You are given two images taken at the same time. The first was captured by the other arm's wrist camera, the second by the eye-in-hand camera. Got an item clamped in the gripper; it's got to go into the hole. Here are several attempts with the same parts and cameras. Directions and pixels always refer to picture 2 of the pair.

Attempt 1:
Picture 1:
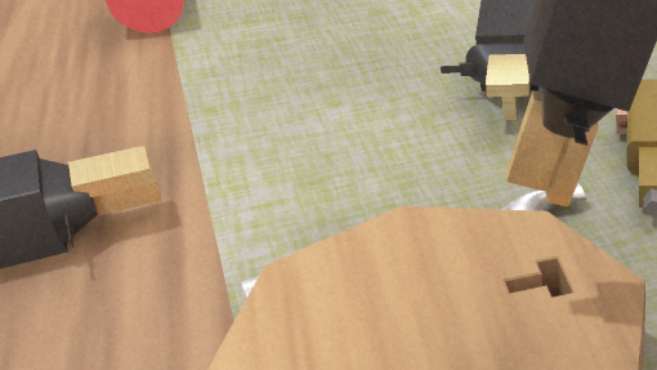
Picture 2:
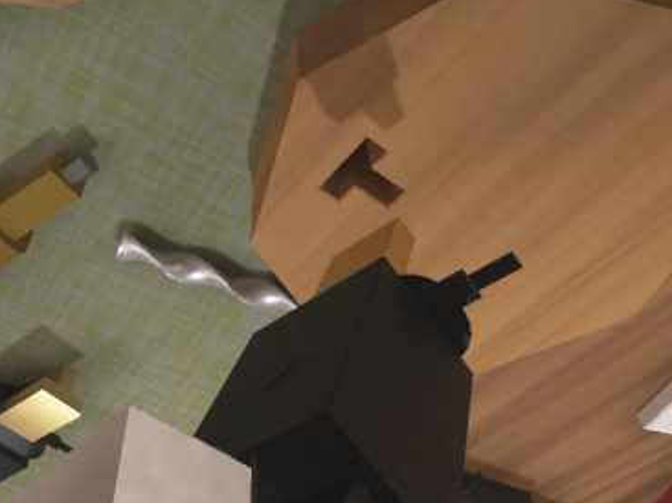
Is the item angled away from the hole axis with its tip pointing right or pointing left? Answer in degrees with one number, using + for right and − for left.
13

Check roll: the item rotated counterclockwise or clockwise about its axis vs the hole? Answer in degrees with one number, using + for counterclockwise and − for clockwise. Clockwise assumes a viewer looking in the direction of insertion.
-11

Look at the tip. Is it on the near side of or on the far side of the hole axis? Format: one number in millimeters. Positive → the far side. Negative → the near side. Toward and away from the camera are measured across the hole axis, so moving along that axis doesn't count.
-2

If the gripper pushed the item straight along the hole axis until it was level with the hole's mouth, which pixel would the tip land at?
(372, 172)

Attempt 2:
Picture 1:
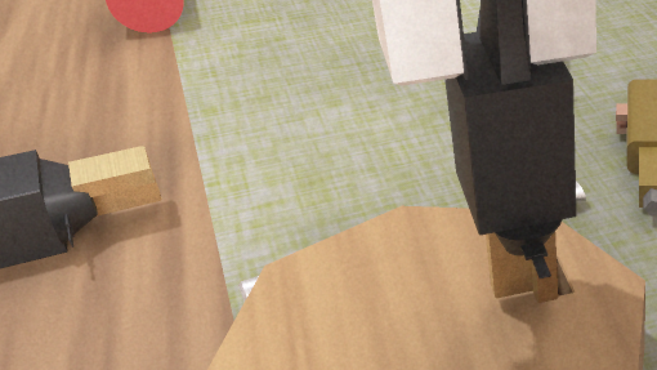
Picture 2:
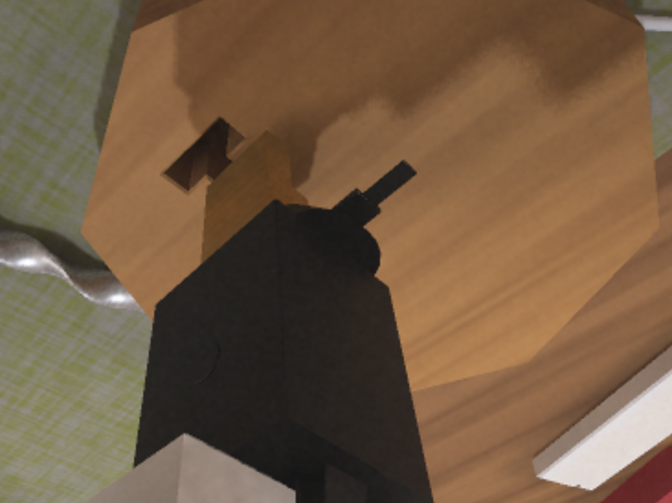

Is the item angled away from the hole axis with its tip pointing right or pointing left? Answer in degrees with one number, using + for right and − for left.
-2

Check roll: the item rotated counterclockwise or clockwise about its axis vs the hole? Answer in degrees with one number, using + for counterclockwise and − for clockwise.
0

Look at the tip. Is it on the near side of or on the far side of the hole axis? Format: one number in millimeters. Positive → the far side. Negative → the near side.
-1

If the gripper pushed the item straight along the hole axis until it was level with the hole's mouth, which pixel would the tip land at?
(268, 171)

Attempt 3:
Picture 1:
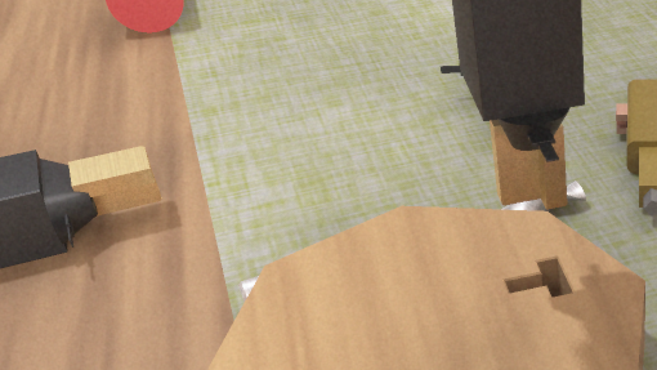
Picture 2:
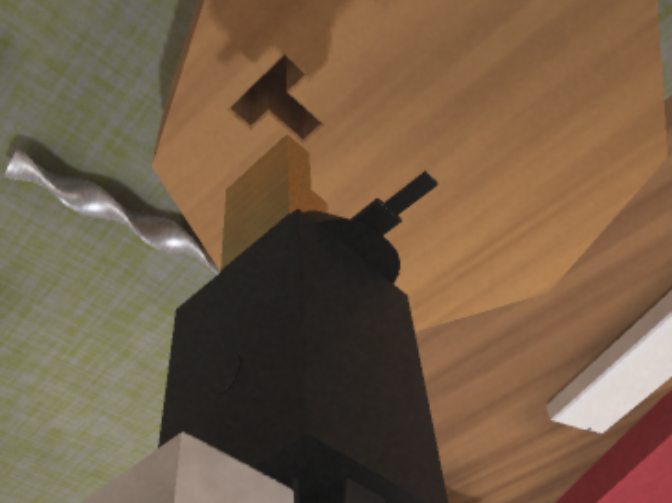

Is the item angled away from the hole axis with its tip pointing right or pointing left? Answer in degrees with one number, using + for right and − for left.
0

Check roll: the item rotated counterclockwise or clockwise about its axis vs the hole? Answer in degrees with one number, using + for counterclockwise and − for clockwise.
0

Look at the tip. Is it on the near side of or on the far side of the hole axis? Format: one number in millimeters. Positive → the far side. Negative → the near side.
0

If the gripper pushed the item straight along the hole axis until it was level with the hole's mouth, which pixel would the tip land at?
(285, 108)

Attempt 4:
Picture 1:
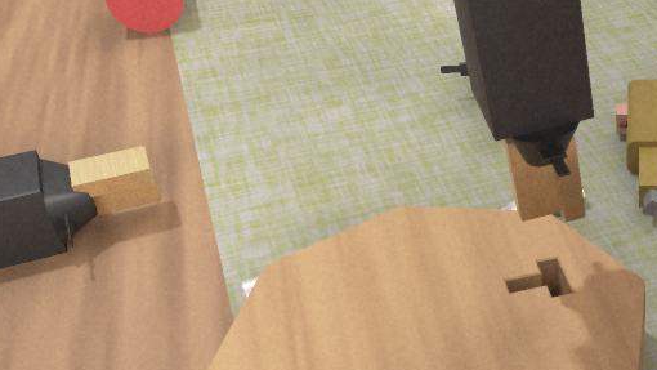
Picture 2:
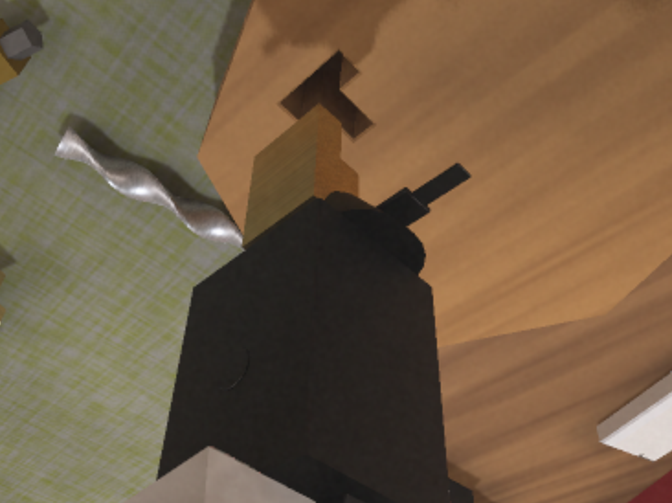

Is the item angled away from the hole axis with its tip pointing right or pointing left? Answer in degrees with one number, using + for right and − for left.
-2

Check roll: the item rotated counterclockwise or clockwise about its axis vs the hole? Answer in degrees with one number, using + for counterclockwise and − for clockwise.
0

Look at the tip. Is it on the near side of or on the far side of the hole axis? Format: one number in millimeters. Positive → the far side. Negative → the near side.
-3

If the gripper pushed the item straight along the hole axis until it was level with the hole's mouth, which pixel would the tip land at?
(326, 86)
